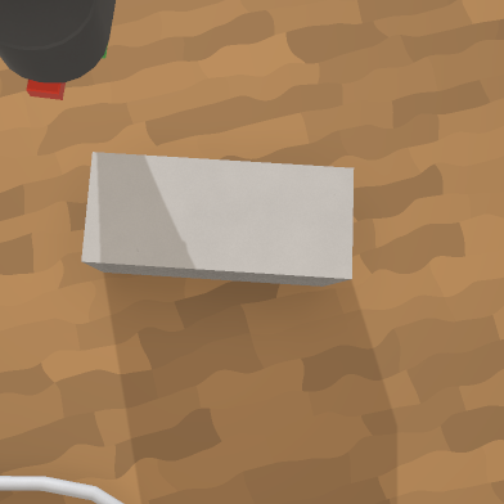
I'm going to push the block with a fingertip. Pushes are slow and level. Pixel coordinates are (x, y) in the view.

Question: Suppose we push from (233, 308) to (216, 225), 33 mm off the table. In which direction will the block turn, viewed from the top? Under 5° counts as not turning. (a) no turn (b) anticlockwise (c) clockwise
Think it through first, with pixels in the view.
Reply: In the view, it goes mostly up.
The center of mass is at (217, 224).
The push's line passes through the center of mass.
Pushing up, through the center of mass, slides it with almost no turn.
Answer: a
